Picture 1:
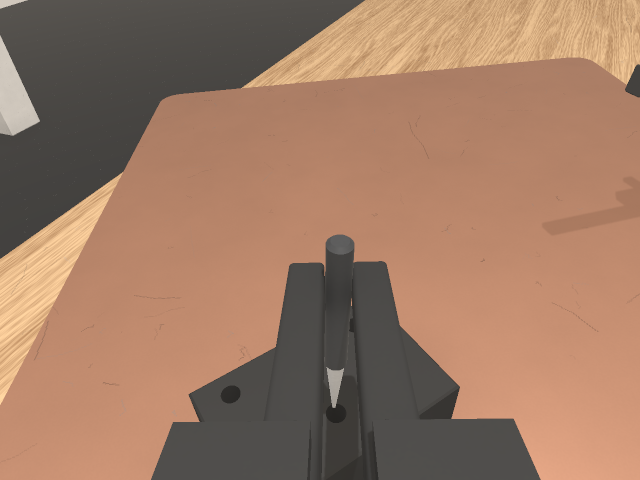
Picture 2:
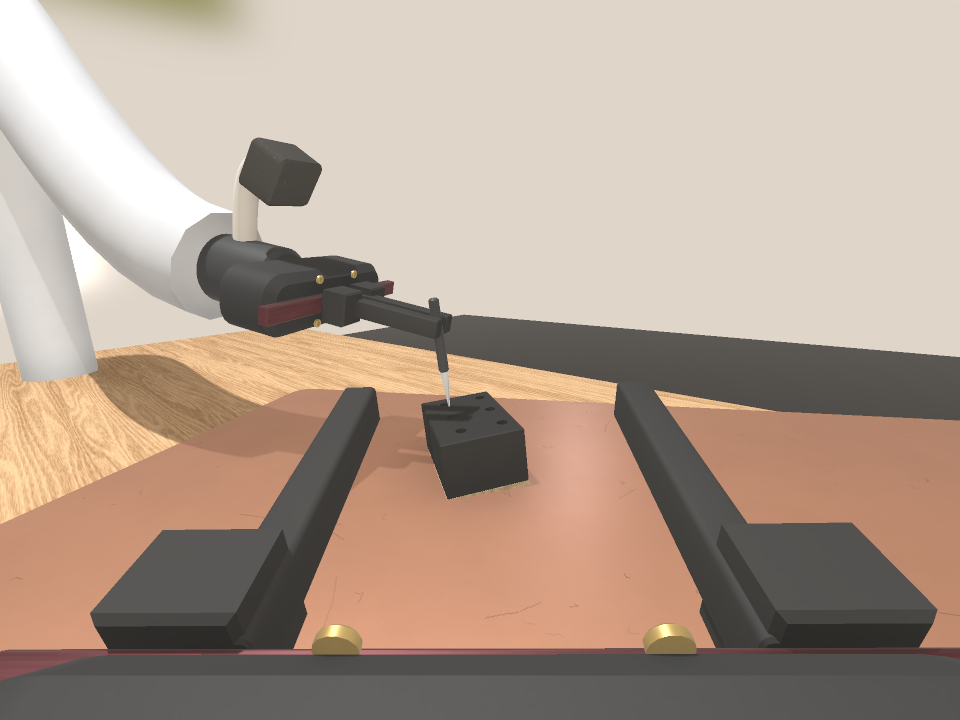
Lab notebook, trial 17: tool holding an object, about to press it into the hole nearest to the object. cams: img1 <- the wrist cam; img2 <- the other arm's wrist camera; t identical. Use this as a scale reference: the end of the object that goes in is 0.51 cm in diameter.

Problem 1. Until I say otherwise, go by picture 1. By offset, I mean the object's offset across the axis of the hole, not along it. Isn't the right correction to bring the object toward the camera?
No
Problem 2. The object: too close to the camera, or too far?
Too close
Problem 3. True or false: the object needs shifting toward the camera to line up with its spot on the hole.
False
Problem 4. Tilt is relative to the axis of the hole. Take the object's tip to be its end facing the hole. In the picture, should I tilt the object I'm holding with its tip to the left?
No
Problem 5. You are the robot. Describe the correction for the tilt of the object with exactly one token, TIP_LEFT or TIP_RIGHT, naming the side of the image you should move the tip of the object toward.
TIP_RIGHT
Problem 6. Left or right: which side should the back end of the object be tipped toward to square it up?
Left
